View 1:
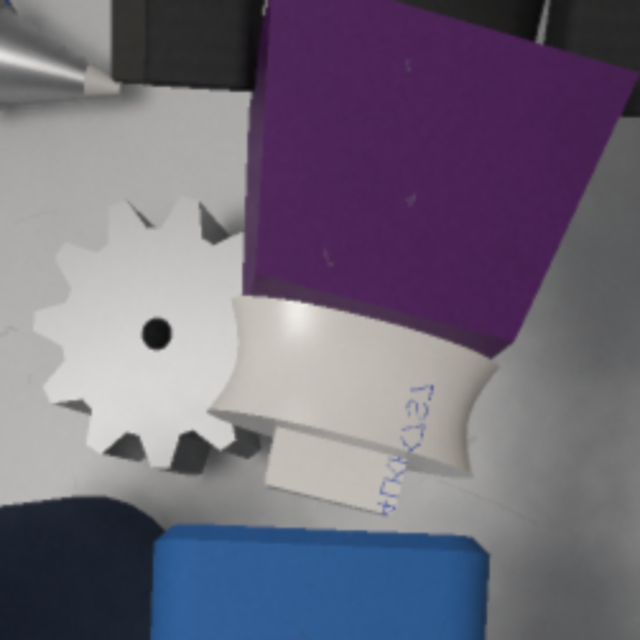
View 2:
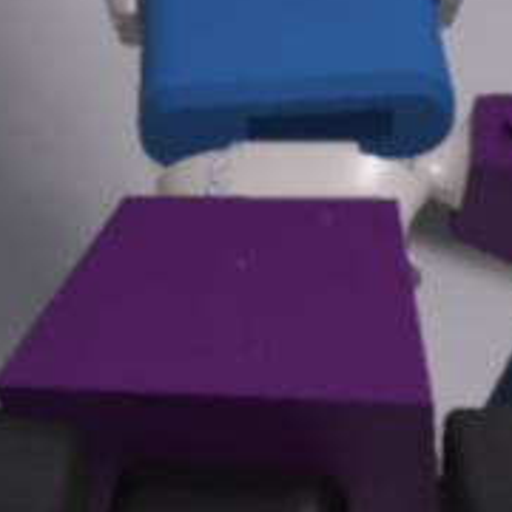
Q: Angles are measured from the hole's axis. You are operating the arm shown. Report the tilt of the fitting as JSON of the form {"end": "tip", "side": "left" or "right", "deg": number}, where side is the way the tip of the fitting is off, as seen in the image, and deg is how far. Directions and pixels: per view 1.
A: {"end": "tip", "side": "left", "deg": 10.7}
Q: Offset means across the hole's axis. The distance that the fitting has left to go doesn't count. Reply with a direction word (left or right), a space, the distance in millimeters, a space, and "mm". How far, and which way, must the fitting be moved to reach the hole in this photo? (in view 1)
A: left 2.9 mm
